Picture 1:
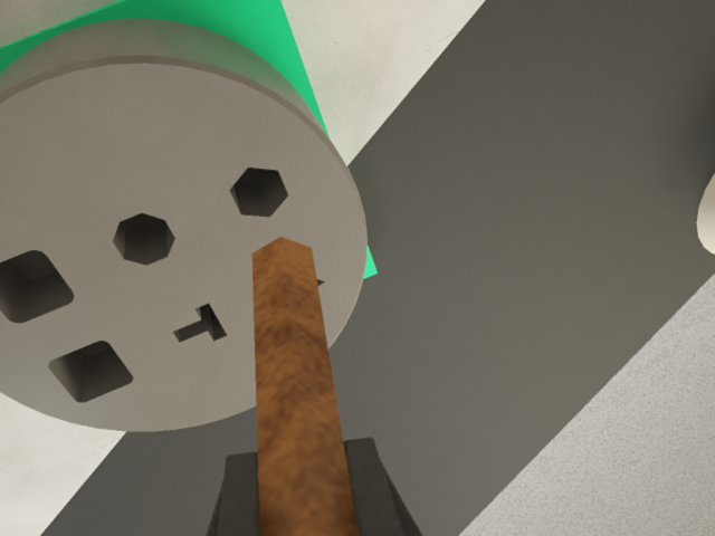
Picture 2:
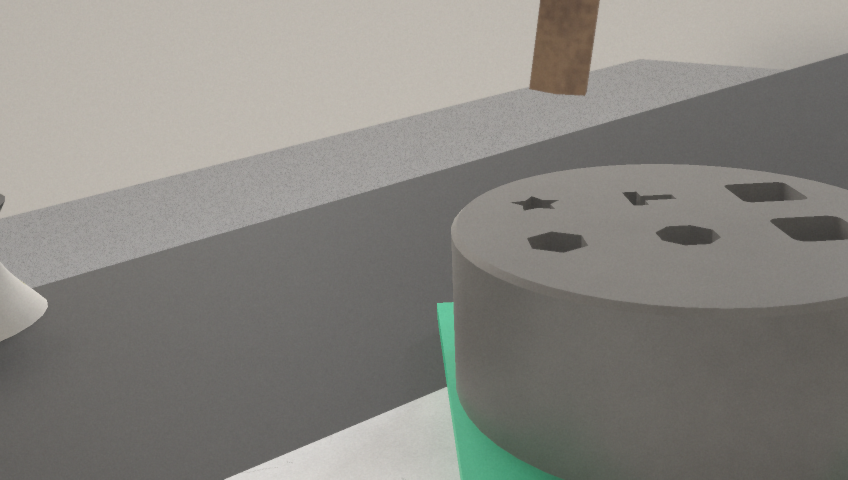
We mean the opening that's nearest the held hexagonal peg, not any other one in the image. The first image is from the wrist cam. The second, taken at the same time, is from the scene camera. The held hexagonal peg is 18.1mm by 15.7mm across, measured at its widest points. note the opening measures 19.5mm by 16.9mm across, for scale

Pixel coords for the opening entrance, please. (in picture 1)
x=259, y=192
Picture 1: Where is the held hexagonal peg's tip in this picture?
x=283, y=264
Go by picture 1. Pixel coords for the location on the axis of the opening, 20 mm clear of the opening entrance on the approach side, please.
x=268, y=220
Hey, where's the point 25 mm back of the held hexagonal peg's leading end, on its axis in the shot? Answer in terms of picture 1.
x=289, y=326
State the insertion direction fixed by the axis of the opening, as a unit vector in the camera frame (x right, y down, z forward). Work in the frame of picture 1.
[-0.26, -0.50, 0.83]
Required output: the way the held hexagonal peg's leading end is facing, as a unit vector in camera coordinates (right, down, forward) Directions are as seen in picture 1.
[-0.14, -0.58, 0.80]
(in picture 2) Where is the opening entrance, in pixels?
x=557, y=241
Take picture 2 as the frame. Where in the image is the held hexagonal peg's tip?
x=558, y=90
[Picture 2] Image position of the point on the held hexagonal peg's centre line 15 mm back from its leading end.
x=565, y=37
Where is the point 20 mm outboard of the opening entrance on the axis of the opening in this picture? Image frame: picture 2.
x=557, y=177
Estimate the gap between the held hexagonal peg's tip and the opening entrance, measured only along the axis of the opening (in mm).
46
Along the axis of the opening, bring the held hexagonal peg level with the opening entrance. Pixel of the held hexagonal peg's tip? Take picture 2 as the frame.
x=556, y=241
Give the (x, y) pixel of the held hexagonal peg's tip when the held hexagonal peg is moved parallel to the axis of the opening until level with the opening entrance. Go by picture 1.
x=259, y=193
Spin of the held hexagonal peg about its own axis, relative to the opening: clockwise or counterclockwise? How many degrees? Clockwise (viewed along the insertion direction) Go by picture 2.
16 degrees clockwise
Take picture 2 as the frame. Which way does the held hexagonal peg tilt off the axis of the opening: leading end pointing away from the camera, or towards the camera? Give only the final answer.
Towards
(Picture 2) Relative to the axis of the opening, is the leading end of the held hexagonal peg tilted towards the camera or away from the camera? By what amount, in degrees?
4 degrees towards
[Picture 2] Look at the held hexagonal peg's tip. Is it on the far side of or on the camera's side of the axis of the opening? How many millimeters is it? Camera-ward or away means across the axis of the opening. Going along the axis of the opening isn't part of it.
0 mm
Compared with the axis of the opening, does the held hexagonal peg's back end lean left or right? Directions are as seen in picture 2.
Right
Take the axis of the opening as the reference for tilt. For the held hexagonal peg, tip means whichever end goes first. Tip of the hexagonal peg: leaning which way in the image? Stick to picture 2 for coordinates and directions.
Left
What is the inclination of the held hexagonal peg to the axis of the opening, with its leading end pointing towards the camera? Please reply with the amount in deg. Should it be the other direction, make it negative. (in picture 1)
3
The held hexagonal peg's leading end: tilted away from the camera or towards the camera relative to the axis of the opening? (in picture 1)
Towards
